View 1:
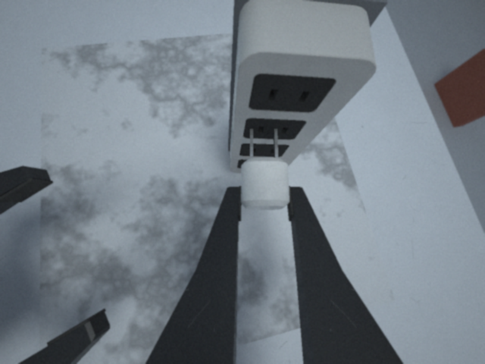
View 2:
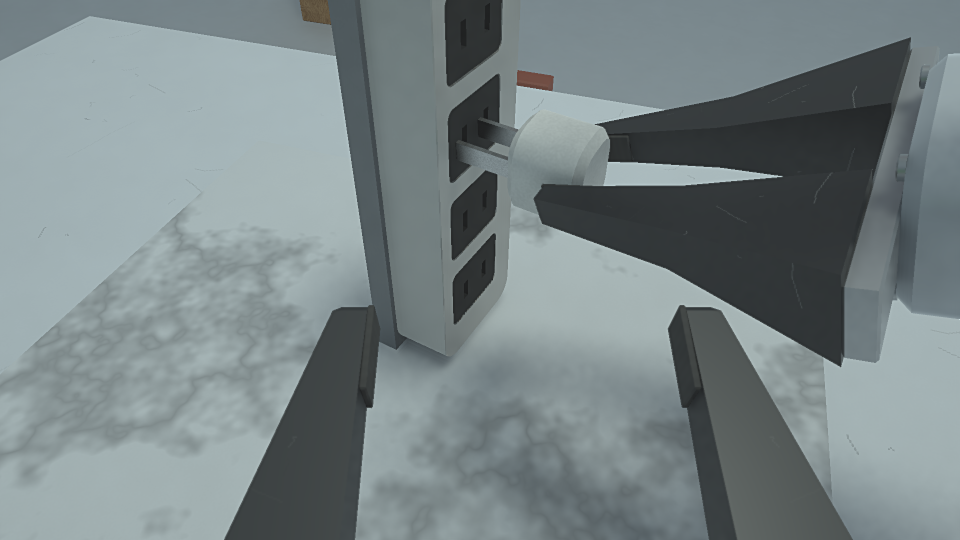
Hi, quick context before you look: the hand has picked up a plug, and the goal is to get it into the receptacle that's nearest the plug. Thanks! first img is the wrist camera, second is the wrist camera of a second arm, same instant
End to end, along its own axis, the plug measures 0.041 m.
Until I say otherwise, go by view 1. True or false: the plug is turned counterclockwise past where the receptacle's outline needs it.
True
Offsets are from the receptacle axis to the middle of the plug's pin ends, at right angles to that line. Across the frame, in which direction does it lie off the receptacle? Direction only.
left
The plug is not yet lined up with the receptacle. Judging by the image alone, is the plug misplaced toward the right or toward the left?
Toward the left
